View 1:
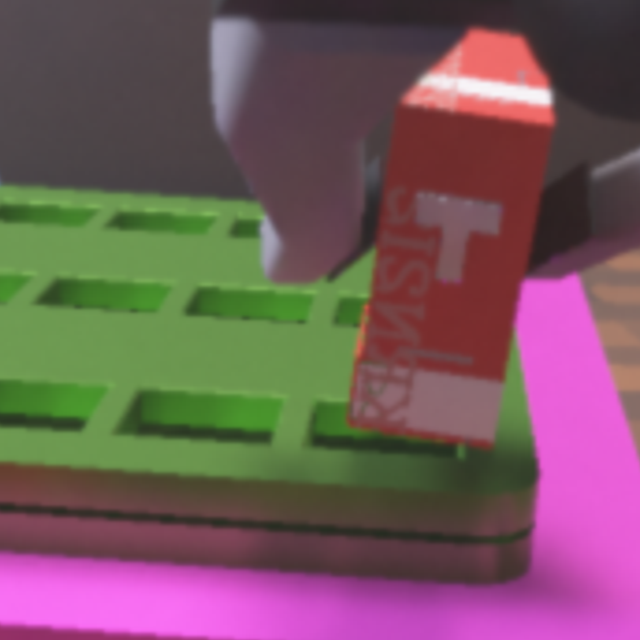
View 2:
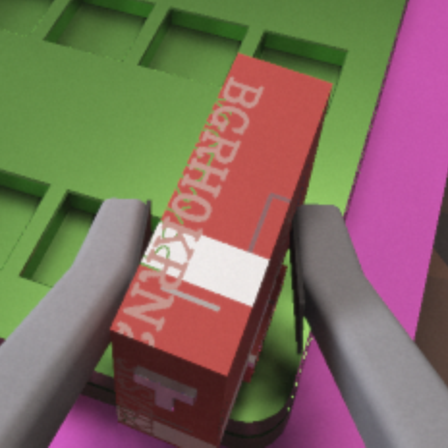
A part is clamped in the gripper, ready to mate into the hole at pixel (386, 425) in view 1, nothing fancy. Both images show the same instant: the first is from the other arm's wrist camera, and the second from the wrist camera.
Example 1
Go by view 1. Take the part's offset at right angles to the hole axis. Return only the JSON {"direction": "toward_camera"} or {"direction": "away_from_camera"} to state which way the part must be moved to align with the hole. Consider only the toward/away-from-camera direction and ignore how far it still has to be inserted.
{"direction": "away_from_camera"}
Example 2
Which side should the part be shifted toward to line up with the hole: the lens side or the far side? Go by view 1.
the far side
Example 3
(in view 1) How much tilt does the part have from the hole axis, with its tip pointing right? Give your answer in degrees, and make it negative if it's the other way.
-5
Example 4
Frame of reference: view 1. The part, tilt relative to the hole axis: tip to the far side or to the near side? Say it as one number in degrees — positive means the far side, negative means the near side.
+4
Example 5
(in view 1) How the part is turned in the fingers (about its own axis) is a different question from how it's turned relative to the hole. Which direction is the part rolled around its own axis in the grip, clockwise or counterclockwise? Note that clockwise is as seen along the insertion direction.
clockwise
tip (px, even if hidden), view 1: [420, 410]
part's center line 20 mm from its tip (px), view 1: [443, 269]
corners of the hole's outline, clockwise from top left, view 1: [316, 397], [460, 406], [462, 457], [305, 446]
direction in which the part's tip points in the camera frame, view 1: [-0.13, 0.87, 0.47]
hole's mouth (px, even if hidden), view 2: [211, 284]
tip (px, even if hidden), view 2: [218, 317]
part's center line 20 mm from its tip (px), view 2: [224, 269]
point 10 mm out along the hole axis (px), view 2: [210, 257]
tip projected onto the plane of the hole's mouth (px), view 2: [218, 332]
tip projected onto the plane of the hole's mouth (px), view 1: [417, 450]
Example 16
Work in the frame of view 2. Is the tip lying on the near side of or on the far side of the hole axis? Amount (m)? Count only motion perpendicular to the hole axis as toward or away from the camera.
0.010 m to the near side
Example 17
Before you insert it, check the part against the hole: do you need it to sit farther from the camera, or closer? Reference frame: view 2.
Farther
